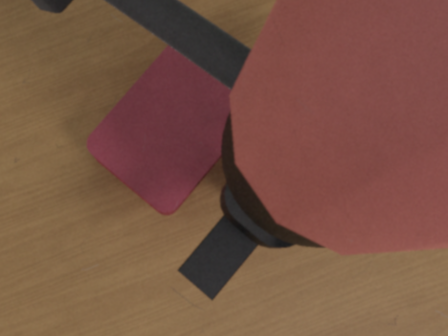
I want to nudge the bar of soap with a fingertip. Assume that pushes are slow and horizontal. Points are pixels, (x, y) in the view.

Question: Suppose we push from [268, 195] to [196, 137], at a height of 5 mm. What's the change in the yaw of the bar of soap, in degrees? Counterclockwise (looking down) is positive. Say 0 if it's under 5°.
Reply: 0
